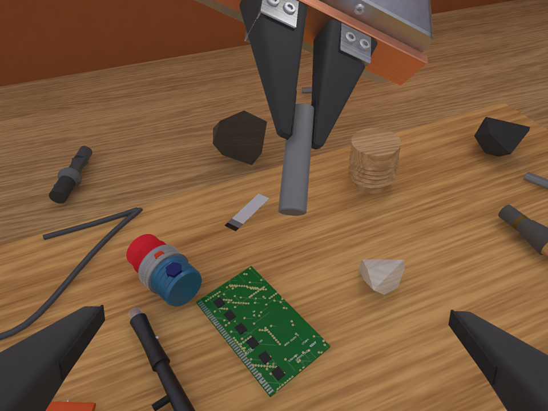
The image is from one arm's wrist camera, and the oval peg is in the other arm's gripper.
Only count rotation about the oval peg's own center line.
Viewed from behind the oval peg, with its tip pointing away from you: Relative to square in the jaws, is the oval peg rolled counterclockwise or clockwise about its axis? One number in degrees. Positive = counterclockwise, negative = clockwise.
-32

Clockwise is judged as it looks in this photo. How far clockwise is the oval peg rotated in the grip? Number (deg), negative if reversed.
-32

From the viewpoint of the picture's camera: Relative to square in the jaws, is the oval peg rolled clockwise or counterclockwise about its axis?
Counterclockwise

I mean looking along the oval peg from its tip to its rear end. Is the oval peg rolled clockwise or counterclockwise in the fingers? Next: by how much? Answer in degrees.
32° counterclockwise
